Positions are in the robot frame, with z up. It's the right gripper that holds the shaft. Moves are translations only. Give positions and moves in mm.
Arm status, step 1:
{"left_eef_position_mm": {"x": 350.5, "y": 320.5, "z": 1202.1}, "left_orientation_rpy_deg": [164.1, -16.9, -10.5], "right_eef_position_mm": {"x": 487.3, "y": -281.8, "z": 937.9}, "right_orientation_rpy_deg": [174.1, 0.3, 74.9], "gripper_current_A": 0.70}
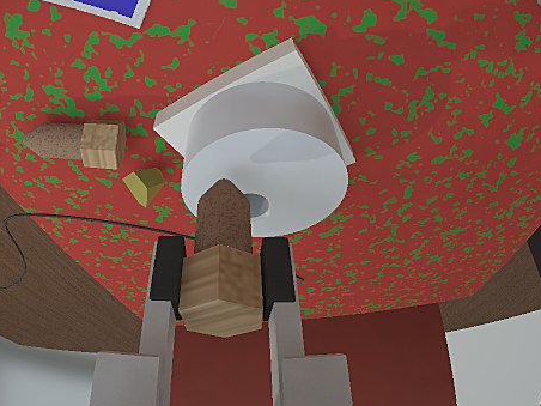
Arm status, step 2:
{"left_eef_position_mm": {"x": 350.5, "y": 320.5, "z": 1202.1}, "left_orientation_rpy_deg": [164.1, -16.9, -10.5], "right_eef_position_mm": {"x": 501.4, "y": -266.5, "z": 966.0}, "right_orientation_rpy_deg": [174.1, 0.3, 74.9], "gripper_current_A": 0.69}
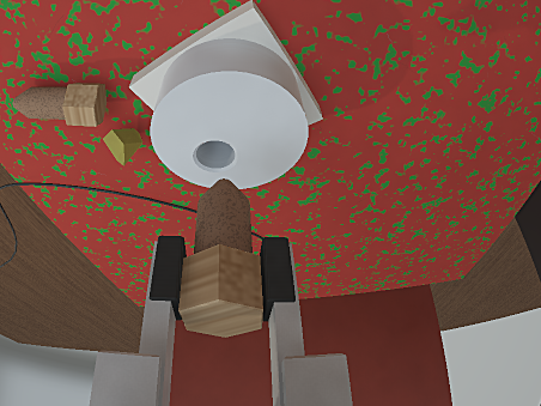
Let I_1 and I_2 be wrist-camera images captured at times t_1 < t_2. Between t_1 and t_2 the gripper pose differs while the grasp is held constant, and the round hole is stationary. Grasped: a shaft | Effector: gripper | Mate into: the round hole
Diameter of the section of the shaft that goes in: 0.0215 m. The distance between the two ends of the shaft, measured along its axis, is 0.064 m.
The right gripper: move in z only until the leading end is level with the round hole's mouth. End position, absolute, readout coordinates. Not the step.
{"x": 501.4, "y": -266.5, "z": 927.5}
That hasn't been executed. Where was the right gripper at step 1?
{"x": 487.3, "y": -281.8, "z": 937.9}
